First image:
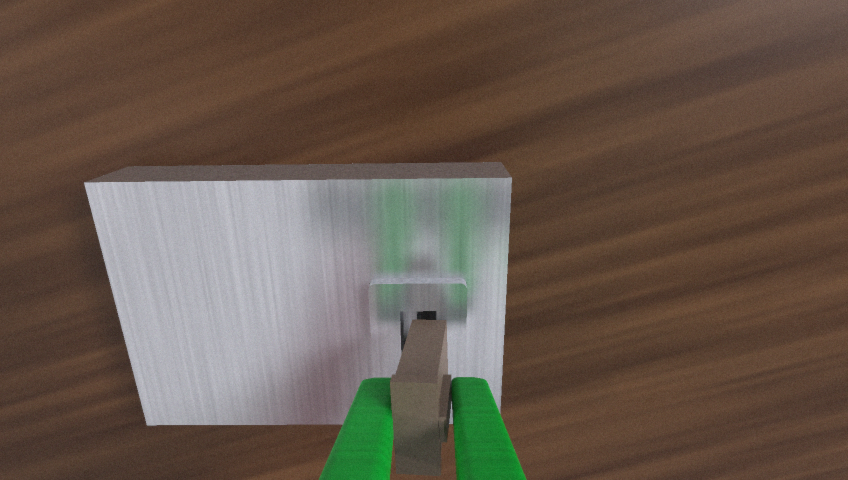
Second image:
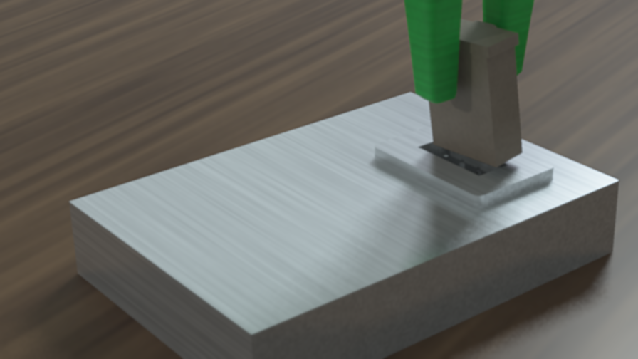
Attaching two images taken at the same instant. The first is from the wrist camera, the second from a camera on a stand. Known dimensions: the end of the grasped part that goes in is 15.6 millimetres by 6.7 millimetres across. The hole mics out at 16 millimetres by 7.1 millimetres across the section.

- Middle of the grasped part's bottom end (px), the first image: (431, 354)
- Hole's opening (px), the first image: (418, 346)
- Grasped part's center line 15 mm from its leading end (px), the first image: (421, 400)
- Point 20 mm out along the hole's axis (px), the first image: (416, 414)
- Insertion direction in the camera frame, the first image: [0.01, -0.35, 0.94]
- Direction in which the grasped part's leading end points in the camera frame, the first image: [0.12, -0.30, 0.95]
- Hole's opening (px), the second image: (462, 155)
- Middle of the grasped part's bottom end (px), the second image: (477, 149)
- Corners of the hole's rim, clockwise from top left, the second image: (417, 147), (446, 136), (508, 164), (479, 175)
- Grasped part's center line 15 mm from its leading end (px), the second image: (470, 72)
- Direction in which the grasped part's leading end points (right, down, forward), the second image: [0.14, 0.88, 0.45]
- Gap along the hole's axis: 0.9 mm
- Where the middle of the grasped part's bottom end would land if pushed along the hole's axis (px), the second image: (477, 154)
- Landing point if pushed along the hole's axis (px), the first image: (430, 352)
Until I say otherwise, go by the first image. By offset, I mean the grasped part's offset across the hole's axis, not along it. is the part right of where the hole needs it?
yes
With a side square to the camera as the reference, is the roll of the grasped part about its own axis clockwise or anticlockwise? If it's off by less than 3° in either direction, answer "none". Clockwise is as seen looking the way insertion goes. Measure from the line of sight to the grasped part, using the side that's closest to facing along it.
Anticlockwise
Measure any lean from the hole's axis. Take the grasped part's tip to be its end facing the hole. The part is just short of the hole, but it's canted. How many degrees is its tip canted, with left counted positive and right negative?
-6.2°
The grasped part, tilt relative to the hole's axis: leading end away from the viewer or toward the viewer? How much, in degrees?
2.8° away
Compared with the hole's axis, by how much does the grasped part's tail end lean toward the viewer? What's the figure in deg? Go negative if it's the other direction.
2.8
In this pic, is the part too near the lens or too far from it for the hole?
Too far
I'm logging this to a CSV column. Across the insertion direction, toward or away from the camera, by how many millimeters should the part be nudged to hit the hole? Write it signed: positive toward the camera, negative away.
1.2
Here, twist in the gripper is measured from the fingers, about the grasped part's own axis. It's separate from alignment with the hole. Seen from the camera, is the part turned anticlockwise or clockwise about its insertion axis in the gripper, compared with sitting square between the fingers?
Anticlockwise
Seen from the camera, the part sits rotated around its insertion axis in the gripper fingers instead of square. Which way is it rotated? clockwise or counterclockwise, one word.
counterclockwise
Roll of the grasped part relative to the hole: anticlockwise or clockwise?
Anticlockwise
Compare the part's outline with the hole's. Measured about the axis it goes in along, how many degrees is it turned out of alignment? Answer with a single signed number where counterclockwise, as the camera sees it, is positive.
+1.8 degrees
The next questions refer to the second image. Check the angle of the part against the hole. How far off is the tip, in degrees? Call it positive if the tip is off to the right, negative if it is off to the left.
+6.4°
